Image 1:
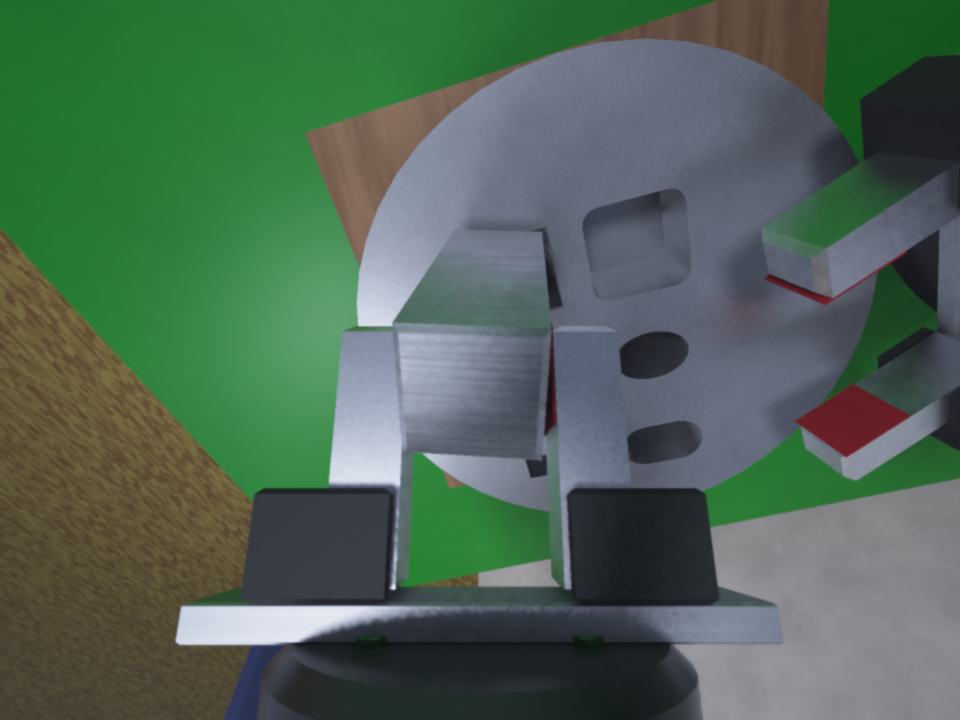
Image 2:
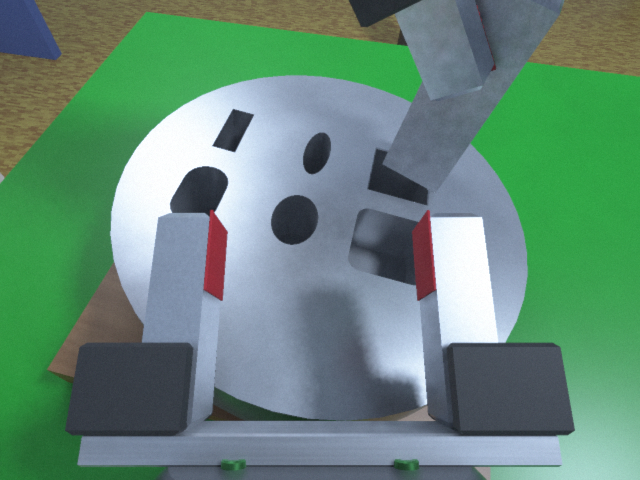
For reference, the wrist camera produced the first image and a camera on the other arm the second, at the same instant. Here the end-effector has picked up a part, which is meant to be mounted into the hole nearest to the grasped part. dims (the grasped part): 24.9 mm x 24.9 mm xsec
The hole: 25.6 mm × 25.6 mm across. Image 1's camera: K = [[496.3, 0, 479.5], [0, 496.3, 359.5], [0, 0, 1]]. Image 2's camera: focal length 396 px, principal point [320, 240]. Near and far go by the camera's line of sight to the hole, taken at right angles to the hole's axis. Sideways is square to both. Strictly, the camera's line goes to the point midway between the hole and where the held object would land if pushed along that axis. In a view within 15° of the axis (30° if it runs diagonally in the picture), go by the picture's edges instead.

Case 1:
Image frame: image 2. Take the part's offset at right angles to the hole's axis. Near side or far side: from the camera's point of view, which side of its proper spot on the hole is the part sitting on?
Far side
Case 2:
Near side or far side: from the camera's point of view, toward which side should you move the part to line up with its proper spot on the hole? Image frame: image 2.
Near side
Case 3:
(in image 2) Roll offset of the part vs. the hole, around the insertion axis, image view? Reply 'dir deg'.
cw 16
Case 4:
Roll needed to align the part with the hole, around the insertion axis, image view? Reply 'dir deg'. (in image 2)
ccw 16
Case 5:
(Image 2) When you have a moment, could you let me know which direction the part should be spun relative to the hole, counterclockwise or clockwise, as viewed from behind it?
Counterclockwise
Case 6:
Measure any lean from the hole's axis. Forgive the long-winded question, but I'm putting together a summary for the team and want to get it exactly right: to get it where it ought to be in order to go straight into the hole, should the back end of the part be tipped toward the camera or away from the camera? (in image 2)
Toward
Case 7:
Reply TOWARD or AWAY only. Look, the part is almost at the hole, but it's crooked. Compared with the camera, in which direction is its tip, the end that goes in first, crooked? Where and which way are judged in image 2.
TOWARD
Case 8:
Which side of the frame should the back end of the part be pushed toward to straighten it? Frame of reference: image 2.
Left
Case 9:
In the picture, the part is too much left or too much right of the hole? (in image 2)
Too much right
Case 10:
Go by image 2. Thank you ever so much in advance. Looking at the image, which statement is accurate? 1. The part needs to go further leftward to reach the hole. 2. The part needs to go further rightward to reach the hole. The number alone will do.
1
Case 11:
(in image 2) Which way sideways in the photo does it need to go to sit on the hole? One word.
left
